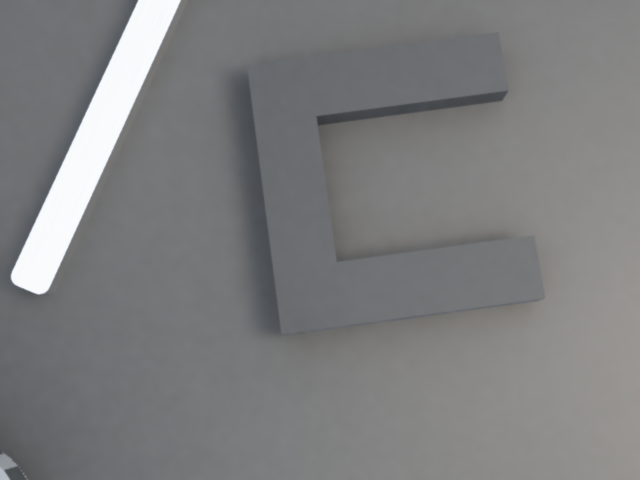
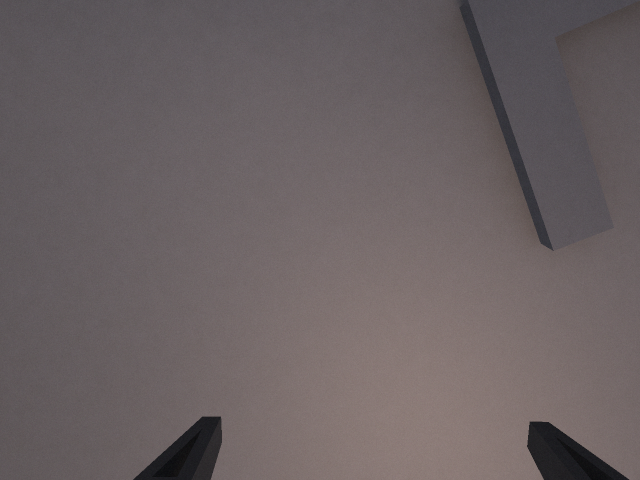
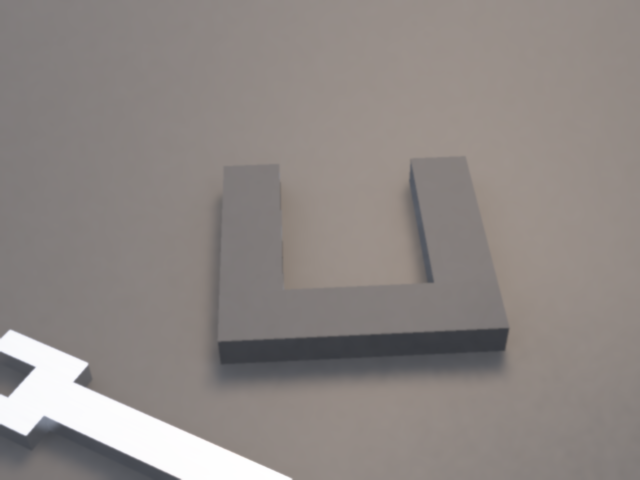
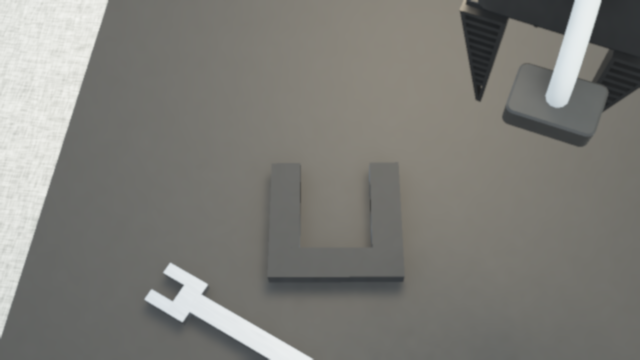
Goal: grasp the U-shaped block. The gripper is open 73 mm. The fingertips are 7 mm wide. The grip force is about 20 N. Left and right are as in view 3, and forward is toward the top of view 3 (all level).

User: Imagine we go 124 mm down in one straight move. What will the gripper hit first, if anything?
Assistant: Nothing
